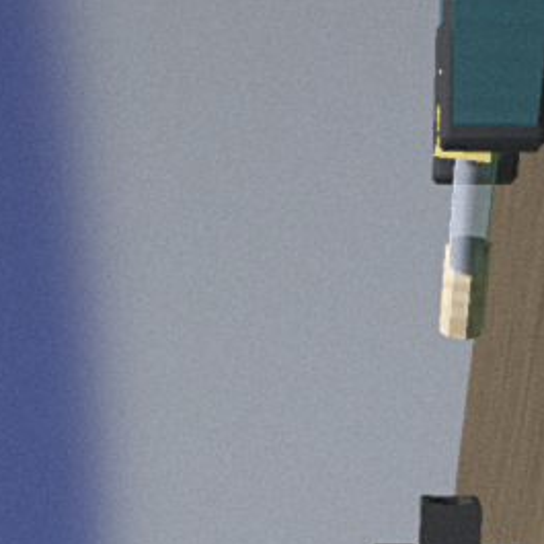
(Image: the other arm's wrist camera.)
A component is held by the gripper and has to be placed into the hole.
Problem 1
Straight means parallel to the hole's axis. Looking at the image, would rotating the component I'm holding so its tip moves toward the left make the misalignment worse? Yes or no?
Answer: Yes

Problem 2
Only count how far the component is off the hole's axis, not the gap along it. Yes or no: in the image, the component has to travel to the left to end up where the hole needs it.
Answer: Yes

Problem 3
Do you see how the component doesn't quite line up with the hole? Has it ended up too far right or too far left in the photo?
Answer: It's ended up too far right.

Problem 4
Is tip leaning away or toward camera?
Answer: away

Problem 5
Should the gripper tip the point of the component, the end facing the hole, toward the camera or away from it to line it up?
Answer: Toward the camera
